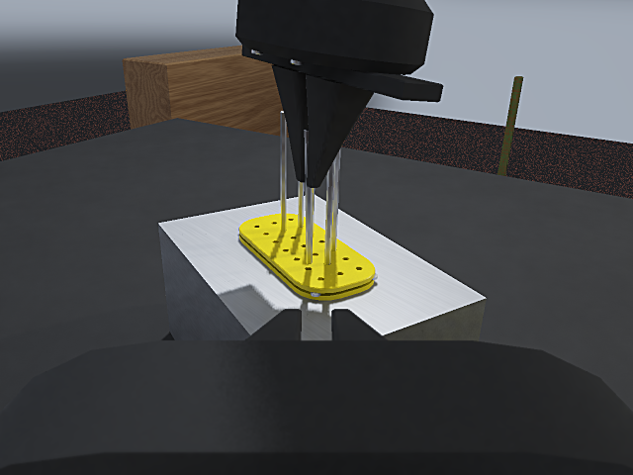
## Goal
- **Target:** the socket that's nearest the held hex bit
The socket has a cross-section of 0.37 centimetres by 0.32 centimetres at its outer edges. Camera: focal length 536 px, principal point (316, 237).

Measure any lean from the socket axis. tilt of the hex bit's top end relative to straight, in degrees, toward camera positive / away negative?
+11°
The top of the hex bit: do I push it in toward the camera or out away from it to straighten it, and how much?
Out away from the camera, 11 degrees
